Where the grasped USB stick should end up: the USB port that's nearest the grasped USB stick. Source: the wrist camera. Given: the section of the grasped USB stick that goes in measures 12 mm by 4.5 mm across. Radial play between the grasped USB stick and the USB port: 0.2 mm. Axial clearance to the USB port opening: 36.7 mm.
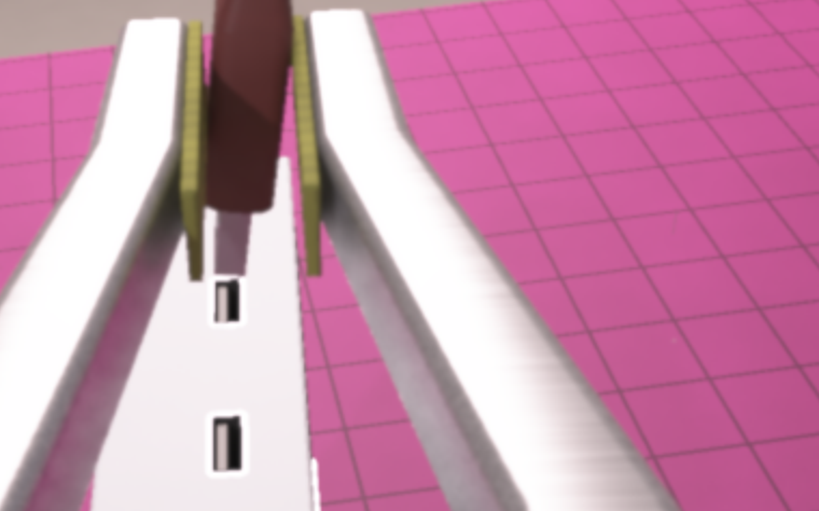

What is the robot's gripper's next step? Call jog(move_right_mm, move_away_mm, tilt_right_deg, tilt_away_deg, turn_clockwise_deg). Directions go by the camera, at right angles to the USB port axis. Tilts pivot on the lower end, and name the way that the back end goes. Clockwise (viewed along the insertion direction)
jog(-2.8, 0.9, -9, -2, 0)
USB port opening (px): (227, 443)
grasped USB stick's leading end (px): (229, 252)
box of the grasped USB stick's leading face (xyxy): [213, 227, 245, 279]
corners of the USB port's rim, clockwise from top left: (211, 415), (242, 414), (243, 472), (211, 473)
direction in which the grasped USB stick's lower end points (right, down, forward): [-0.08, 0.88, 0.47]
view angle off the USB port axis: 46°
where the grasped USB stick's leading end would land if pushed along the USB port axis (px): (245, 445)
